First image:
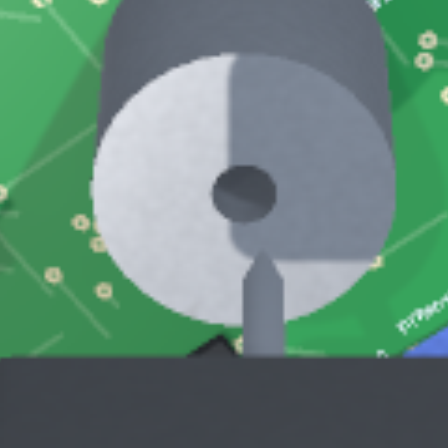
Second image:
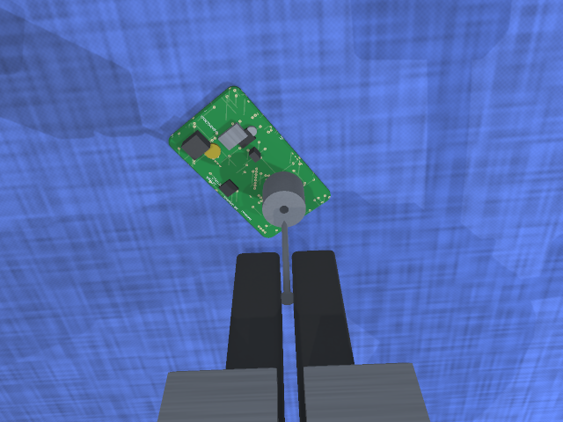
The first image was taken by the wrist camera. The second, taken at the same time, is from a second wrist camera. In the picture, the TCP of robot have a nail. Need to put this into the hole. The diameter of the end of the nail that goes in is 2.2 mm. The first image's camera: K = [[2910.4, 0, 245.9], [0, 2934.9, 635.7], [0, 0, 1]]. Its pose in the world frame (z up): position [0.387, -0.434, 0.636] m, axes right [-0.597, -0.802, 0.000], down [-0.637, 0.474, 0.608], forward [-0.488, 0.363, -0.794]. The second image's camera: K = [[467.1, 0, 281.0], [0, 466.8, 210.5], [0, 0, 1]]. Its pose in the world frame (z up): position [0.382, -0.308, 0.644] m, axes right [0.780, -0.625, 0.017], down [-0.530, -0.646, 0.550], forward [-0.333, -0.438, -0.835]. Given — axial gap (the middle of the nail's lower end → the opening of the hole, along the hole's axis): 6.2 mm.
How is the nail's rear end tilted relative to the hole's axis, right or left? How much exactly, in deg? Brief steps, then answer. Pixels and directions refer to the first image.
Tip at (262, 252)
10 mm back along its center line: (263, 352)
If it were straight, that would be at (263, 352)
The difference has a component of 0.0 px left
At about 19.62 px/mm, that's 0.0 / 19.62 = 0.0 mm
Its rear end leans asin(0.0 / 10) = 0° that way
=> 0 deg
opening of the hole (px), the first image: (244, 194)
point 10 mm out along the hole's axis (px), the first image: (244, 287)
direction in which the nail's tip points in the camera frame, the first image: [0.00, -0.61, 0.79]
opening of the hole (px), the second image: (284, 209)
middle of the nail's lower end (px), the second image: (284, 220)
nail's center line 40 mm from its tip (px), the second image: (287, 295)
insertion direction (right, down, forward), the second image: [-0.02, -0.55, 0.84]
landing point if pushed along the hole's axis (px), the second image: (283, 211)
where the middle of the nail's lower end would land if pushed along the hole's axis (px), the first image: (262, 195)
